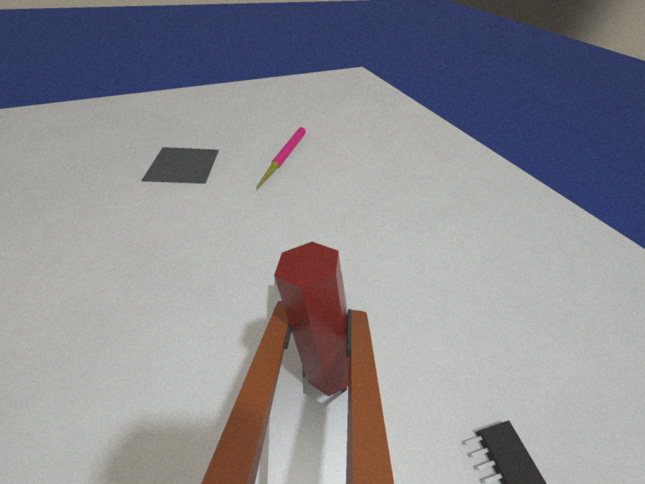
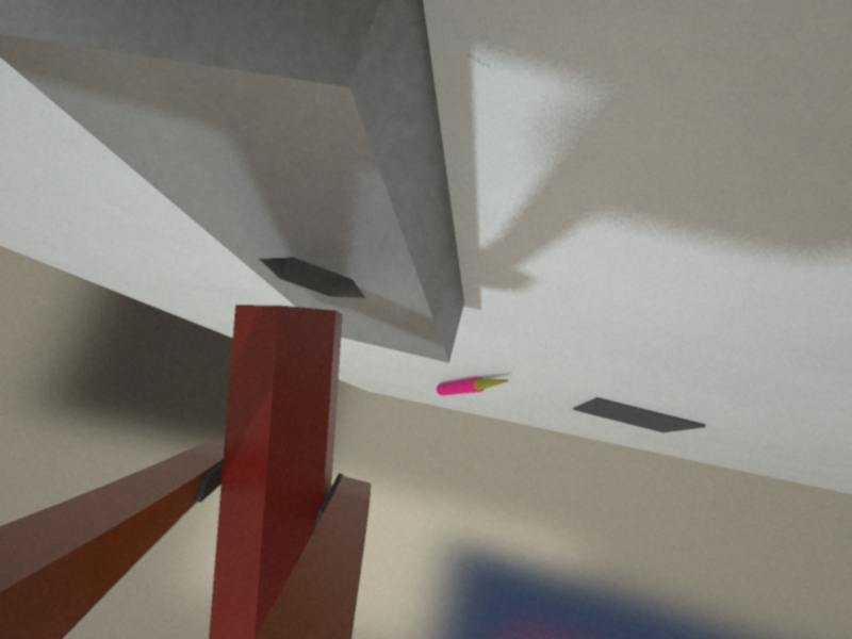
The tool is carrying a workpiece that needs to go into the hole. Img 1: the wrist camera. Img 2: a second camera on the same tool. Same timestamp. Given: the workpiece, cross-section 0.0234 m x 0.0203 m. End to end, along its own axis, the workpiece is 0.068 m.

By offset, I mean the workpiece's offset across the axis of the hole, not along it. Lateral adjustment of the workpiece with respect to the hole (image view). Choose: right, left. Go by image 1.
Left
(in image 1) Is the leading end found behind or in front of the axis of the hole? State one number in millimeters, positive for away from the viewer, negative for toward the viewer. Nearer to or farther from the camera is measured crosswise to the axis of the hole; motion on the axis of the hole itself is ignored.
1.2
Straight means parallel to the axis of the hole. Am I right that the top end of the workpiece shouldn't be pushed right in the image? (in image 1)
No
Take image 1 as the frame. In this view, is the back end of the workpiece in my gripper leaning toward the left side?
Yes
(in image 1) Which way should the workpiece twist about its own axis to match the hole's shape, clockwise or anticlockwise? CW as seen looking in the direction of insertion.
anticlockwise
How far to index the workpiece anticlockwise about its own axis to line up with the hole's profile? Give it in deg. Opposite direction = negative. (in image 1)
11
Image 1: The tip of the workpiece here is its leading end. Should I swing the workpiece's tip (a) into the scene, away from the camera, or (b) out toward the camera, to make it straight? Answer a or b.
a
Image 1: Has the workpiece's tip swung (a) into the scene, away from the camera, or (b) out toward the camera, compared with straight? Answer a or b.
b
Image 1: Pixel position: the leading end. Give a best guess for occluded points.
[330, 371]
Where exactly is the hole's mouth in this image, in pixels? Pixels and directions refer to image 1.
[324, 377]
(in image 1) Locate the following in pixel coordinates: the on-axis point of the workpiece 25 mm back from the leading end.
[323, 339]
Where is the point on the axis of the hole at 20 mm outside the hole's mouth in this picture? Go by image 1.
[327, 363]
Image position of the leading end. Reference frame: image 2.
[292, 309]
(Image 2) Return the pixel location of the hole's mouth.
[313, 279]
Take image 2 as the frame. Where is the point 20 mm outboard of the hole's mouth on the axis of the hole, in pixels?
[283, 367]
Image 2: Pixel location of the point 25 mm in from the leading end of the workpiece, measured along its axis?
[283, 427]
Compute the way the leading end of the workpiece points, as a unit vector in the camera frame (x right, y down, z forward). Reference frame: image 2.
[0.05, -1.00, 0.07]
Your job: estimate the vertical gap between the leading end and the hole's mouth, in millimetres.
7.6
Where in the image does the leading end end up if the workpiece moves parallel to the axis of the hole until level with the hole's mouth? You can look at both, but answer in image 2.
[303, 277]
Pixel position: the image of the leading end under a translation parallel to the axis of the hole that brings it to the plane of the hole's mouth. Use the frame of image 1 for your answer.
[329, 376]
